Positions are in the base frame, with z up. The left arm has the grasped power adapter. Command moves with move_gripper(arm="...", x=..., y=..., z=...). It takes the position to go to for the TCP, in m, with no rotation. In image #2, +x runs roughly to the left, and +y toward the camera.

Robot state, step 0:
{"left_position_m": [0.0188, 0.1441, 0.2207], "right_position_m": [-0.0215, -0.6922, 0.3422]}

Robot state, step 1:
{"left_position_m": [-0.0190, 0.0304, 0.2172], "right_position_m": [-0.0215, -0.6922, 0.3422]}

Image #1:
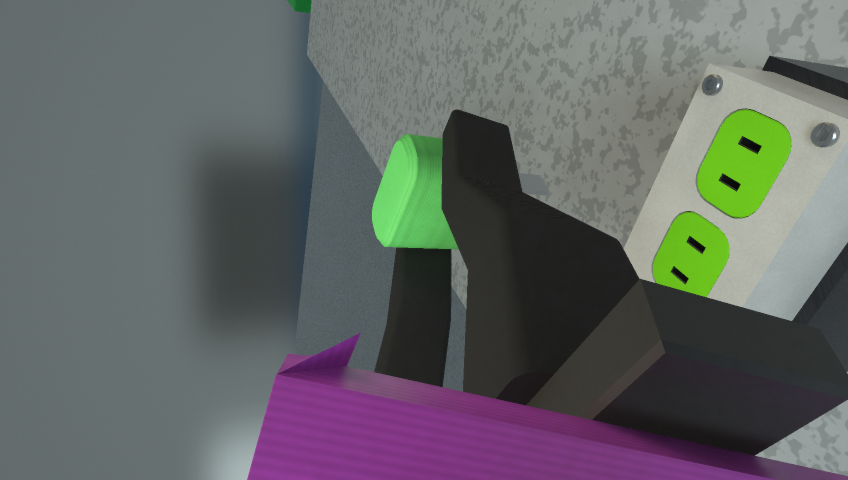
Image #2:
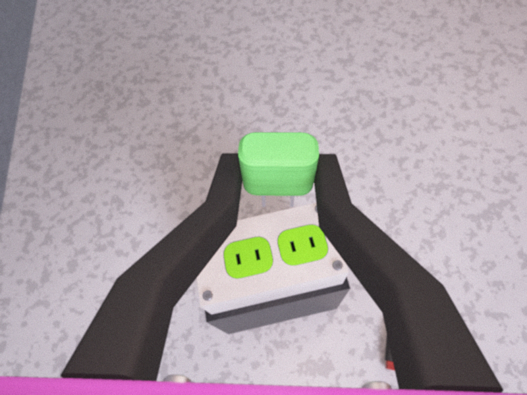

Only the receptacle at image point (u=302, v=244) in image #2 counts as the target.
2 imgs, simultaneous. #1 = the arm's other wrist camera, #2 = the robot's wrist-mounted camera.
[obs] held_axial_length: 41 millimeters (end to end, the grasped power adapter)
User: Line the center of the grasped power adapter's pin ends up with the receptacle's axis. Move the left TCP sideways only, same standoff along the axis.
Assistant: move_gripper(arm="left", x=-0.0321, y=0.0282, z=0.2172)
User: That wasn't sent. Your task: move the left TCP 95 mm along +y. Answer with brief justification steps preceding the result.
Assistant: Now at [-0.0190, 0.0304, 0.2172]
Move by [0.0000, 0.0950, 0.0000]
x: -0.0190 + 0.0000 = -0.0190
y: 0.0304 + 0.0950 = 0.1254
z: 0.2172 + 0.0000 = 0.2172
So: move_gripper(arm="left", x=-0.0190, y=0.1254, z=0.2172)
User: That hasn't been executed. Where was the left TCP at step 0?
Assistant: [0.0188, 0.1441, 0.2207]
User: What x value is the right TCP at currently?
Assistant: -0.0215 m
